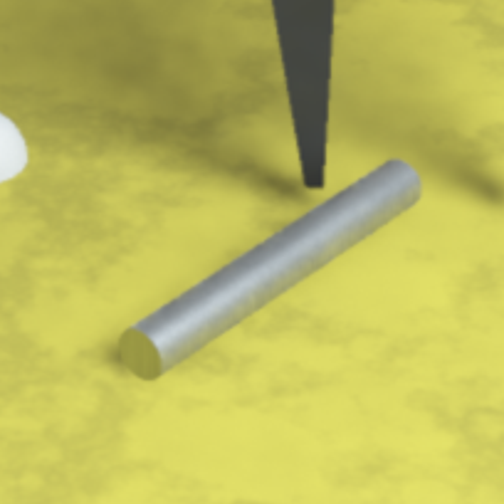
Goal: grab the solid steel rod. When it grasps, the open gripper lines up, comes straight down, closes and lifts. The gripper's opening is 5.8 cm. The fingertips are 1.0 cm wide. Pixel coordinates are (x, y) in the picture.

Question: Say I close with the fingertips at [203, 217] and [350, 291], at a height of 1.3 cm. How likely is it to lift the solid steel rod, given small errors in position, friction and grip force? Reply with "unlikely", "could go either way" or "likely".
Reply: could go either way
